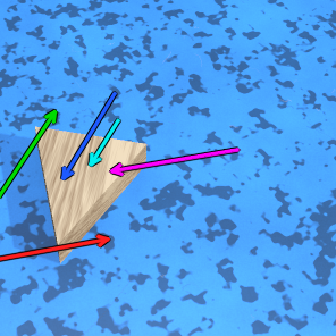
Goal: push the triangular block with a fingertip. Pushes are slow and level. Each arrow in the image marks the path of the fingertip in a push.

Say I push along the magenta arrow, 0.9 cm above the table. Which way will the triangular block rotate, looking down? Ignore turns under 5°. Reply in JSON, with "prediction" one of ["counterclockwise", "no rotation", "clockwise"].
{"prediction": "counterclockwise"}
